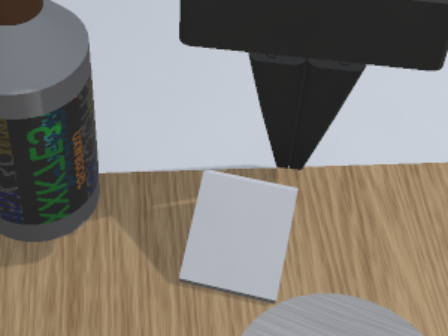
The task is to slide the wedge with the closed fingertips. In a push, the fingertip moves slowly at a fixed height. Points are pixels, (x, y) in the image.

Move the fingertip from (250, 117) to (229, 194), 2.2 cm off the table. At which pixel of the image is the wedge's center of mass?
(241, 228)

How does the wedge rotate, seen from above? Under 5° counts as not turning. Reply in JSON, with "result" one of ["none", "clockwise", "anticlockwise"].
{"result": "anticlockwise"}
